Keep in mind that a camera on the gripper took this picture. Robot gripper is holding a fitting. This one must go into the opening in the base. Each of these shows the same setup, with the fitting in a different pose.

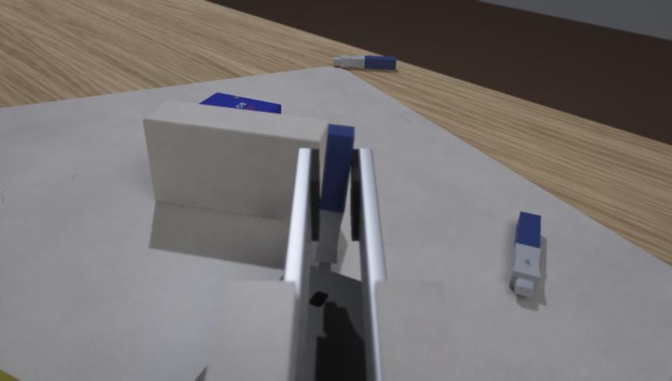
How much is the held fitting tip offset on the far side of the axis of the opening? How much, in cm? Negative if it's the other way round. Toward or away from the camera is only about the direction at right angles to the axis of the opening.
0.45
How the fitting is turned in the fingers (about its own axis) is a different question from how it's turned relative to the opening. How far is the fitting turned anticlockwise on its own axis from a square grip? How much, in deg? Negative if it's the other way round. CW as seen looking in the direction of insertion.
-1.6
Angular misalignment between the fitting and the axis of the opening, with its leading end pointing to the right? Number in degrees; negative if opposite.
-3.4
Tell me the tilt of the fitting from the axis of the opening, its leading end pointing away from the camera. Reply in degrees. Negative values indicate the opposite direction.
-4.3
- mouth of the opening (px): [318, 299]
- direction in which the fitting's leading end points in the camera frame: [-0.11, 0.88, 0.45]

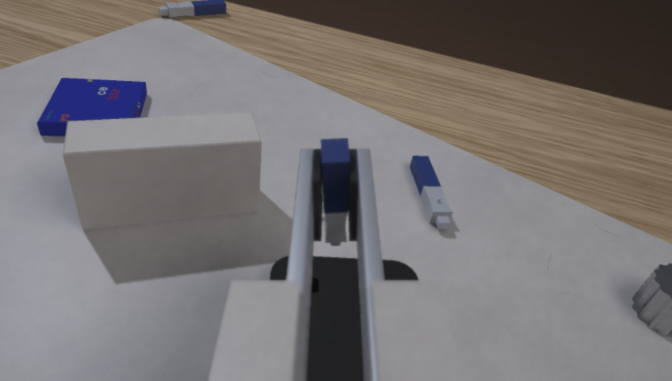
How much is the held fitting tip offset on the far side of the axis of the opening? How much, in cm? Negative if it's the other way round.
0.10
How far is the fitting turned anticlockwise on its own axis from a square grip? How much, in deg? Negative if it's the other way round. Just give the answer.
3.3
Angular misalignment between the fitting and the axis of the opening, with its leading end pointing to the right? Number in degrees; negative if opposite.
5.6
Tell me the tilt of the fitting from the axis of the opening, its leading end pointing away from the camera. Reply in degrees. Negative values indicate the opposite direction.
14.8
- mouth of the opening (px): [312, 285]
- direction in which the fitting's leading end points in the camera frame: [0.00, 0.58, 0.82]
